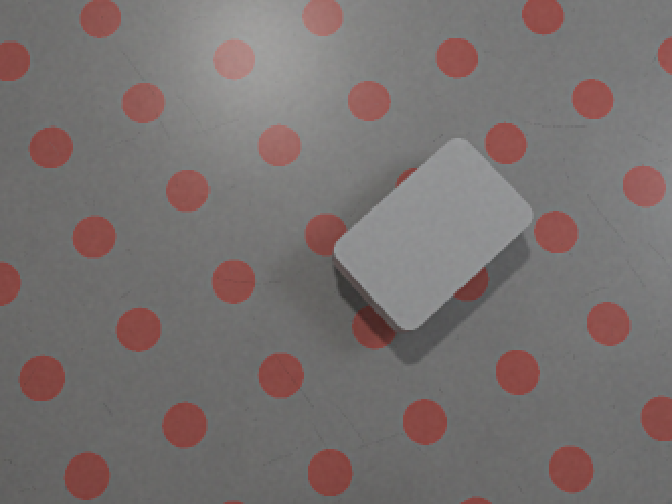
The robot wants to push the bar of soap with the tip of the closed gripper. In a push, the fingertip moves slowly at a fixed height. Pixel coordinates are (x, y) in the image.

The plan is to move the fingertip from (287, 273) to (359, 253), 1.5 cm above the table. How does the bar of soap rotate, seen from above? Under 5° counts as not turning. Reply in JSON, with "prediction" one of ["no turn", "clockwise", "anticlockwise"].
{"prediction": "no turn"}
